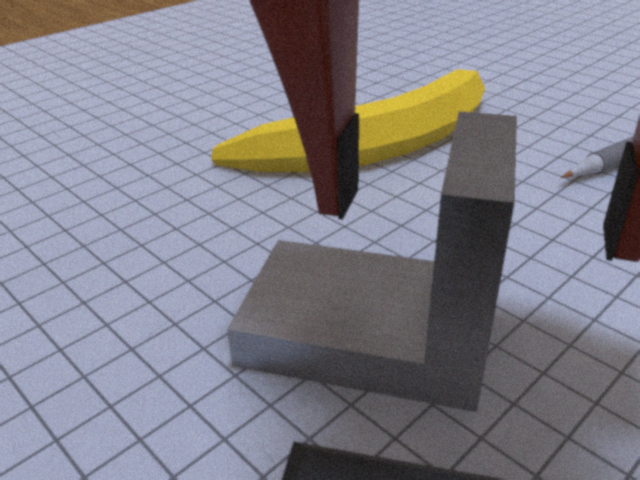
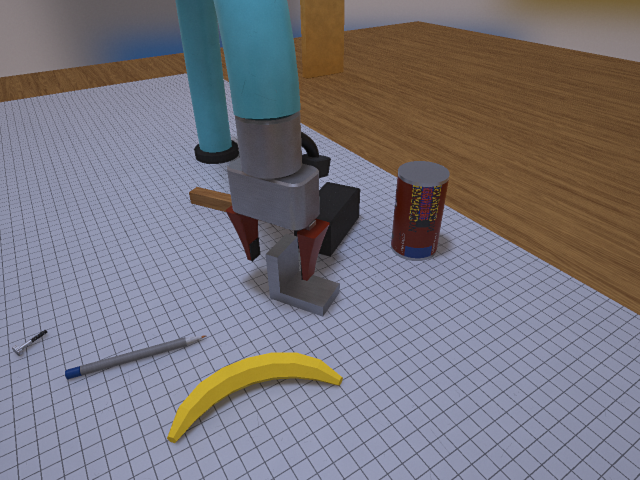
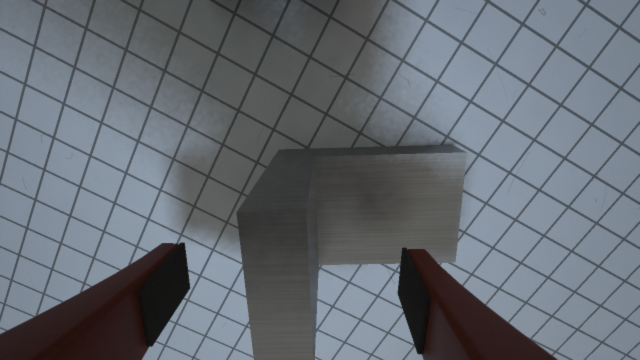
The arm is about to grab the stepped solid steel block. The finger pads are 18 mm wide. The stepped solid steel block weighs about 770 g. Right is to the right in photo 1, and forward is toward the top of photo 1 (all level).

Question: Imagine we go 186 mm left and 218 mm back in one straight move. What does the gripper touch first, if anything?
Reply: The mallet
